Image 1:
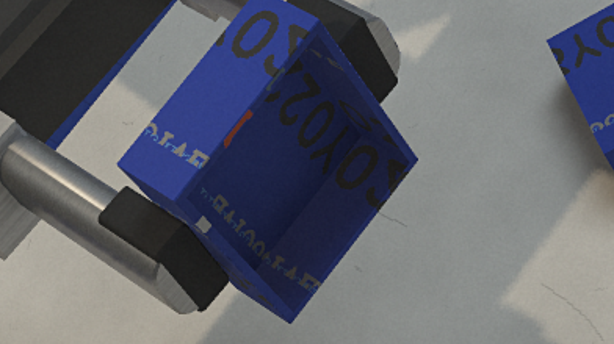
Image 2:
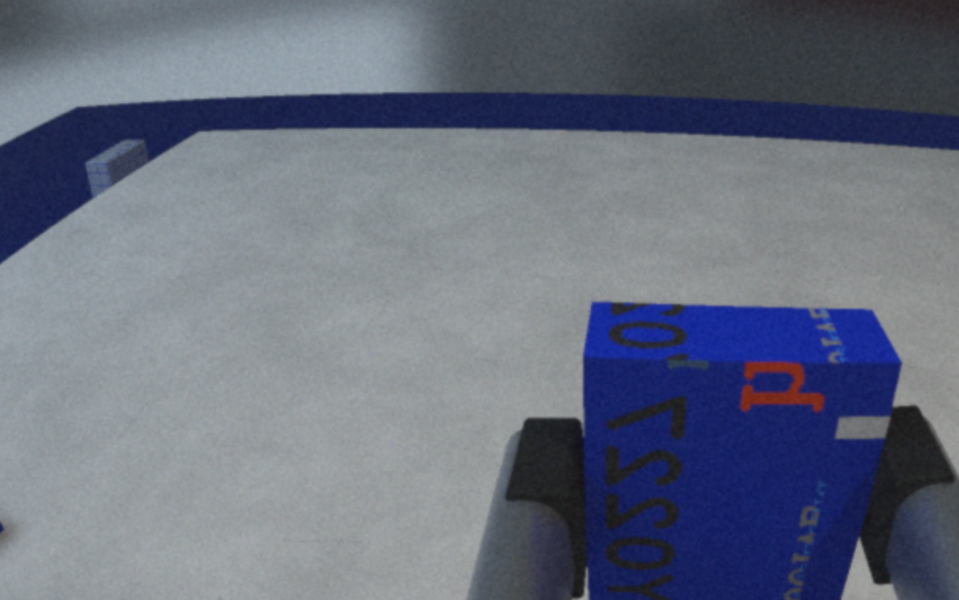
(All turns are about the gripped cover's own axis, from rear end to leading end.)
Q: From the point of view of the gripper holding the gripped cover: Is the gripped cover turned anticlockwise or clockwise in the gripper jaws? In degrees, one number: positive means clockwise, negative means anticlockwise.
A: 3
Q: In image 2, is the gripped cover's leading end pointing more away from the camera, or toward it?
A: Away
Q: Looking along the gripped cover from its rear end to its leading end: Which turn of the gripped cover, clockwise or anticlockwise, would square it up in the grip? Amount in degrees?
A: Anticlockwise, 3 degrees
